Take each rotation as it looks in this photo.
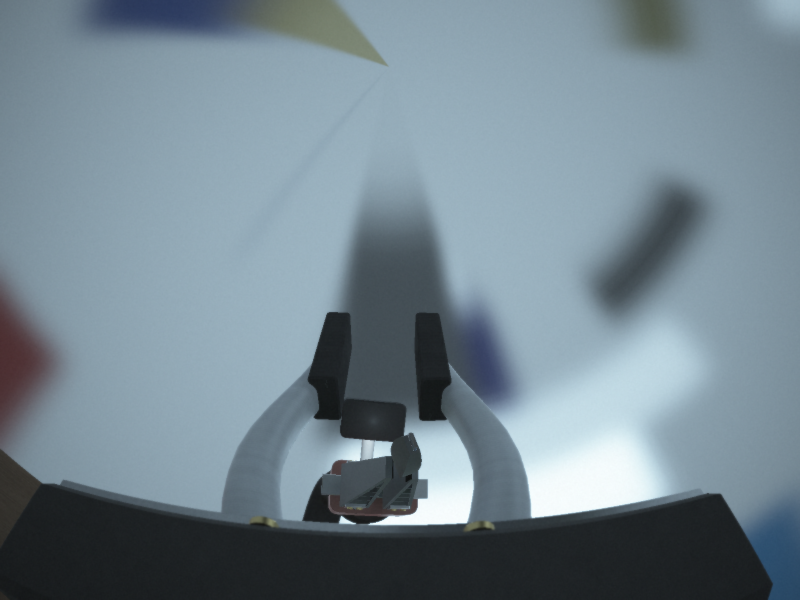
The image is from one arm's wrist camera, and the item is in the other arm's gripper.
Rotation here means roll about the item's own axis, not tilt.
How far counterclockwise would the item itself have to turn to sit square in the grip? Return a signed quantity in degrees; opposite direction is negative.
-21.4
